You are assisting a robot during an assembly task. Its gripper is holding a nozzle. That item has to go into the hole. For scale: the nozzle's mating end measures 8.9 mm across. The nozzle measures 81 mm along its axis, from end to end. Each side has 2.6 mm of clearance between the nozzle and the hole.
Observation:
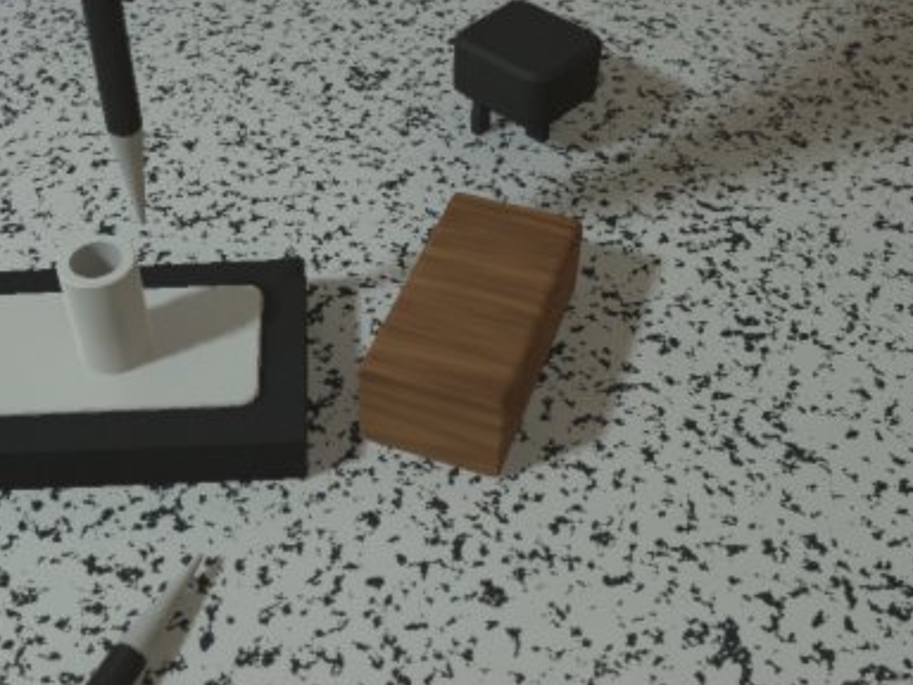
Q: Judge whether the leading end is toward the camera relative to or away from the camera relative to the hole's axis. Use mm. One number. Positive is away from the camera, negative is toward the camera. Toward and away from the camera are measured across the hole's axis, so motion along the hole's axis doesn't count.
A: 9
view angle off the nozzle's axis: 50 deg
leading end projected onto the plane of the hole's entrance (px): (143, 227)
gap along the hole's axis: 2 mm

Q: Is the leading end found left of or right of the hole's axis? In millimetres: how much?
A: right, 14 mm

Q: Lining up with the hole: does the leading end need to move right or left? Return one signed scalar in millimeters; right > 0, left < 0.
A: -14
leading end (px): (142, 222)

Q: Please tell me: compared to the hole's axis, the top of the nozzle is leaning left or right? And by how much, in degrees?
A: right, 1 deg
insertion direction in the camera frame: [0.04, 0.71, 0.70]
